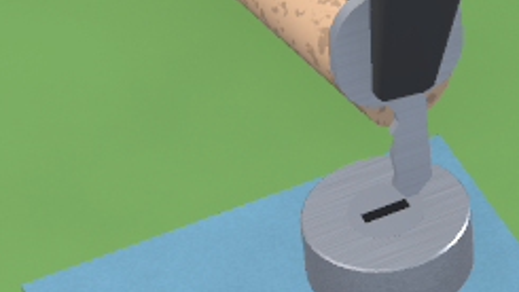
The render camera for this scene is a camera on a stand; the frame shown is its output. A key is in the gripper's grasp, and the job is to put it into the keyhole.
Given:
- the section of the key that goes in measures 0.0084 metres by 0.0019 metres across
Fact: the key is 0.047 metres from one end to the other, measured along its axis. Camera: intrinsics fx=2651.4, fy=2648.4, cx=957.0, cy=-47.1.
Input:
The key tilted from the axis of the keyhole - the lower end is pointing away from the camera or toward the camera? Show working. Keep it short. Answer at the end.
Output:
If it were straight, the key would be seen about 47° from end-on
It's seen about 52° from end-on
Its rear end leans 52 - 47 = 5° away from the camera, so its lower end points toward the camera
Final answer: Toward
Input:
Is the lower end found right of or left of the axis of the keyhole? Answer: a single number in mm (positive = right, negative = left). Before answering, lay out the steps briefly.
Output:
Lower end at (410, 192), keyhole at (385, 210)
Gap along the axis ≈ 3.5 mm
Pushed straight in, it lands at (411, 206)
Its miss has a component of 26.0 px right
Scale that way ≈ 5.47 px/mm
Offset = 26.0 / 5.47 = 4.8 mm
Final answer: 4.8
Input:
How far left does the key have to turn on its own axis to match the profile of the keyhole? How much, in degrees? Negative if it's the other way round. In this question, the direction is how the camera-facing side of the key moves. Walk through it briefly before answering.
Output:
Across its lower end, its midline runs from (403, 195) to (416, 190)
Matched to the keyhole, that would run from (403, 195) to (416, 190)
So it's rolled about 0°
Final answer: 0
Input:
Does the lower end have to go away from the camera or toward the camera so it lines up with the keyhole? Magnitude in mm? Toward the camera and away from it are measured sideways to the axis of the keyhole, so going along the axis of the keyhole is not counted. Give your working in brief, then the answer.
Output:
Lower end at (410, 192), keyhole at (385, 210)
Gap along the axis ≈ 3.5 mm
Pushed straight in, it lands at (411, 206)
Its miss has a component of 1.9 px away from the camera
Scale that way ≈ 3.7 px/mm
Offset = 1.9 / 3.7 = 0.5 mm
Final answer: Toward, 0.5 mm
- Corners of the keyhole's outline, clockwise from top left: (360, 215), (405, 198), (410, 206), (365, 223)
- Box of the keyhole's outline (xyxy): [360, 198, 410, 223]
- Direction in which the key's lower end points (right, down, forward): [-0.04, 0.84, 0.54]
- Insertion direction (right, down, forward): [-0.07, 0.78, 0.62]
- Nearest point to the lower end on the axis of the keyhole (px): (384, 197)
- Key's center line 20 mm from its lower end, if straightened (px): (403, 113)
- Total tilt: 6°
